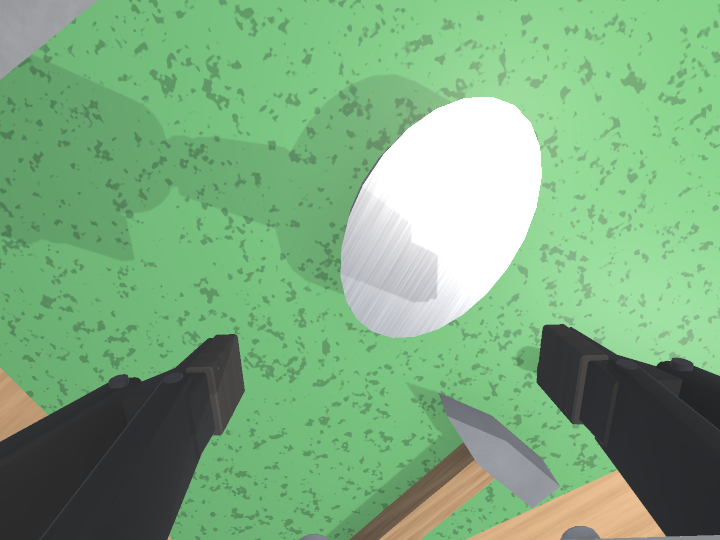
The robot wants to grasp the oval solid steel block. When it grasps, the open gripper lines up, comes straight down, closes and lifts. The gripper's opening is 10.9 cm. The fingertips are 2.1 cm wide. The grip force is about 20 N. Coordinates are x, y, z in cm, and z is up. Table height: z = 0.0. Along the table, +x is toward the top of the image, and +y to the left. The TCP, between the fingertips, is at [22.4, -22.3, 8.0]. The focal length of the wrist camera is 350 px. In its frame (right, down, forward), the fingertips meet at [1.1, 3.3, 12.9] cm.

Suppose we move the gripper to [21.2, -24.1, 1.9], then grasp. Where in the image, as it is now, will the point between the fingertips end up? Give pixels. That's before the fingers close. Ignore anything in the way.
[413, 321]

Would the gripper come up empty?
Yes.
